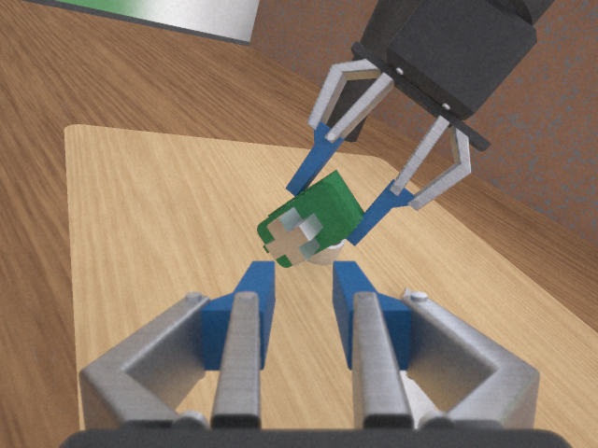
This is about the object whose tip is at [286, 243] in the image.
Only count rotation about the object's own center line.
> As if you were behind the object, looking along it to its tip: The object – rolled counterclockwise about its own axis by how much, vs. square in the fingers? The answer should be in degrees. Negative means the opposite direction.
+19
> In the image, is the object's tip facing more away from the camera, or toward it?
Toward
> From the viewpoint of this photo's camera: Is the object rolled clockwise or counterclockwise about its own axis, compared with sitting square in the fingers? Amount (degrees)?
19 deg clockwise
